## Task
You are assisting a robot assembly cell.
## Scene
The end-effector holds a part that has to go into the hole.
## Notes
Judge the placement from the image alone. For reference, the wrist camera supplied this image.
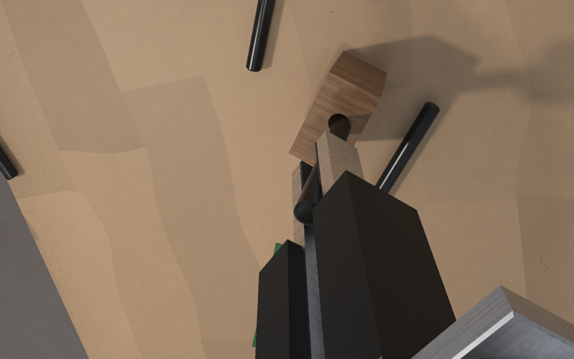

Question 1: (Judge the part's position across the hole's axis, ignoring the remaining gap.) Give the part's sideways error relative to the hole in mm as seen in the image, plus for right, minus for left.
+1.8 mm
